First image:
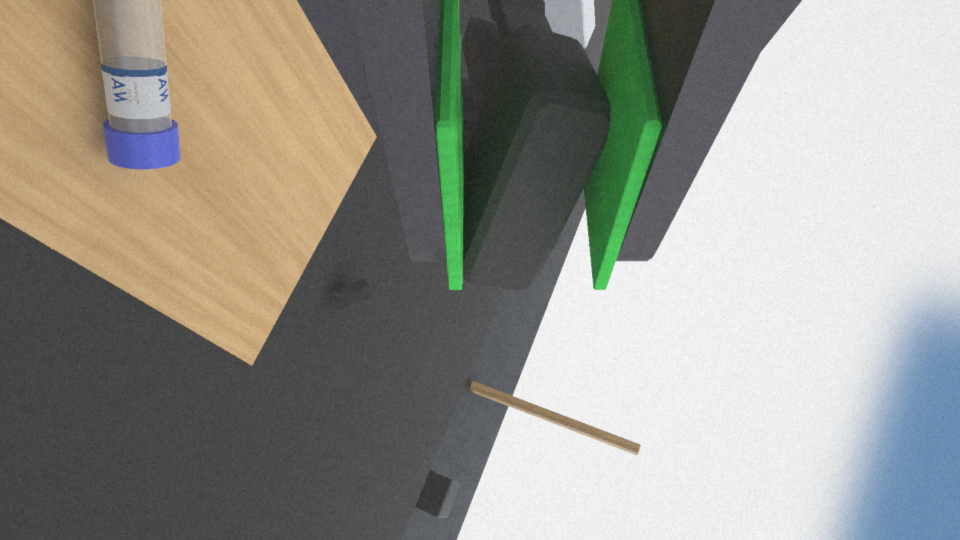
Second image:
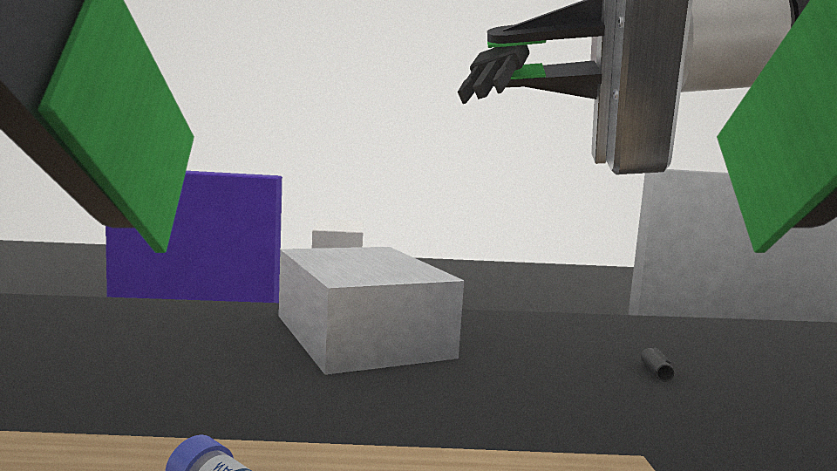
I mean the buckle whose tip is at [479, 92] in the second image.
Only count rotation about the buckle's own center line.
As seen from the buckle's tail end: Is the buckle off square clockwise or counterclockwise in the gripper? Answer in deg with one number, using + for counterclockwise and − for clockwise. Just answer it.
-18
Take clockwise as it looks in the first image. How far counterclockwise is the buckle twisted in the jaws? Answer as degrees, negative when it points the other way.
-18
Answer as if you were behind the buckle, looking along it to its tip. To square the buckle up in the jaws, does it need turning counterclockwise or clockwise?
Counterclockwise
